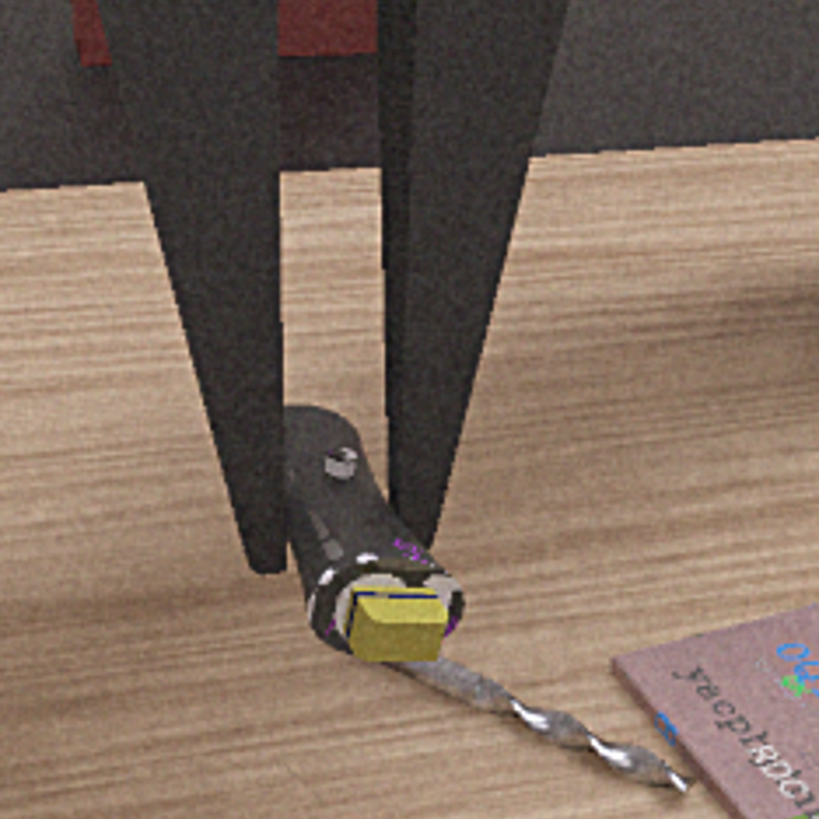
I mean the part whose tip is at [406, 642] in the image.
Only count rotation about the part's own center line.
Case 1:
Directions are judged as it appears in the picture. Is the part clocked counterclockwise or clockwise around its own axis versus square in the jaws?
clockwise
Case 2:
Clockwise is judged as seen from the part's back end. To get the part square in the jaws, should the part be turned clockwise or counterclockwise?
clockwise
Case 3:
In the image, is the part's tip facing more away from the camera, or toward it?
toward
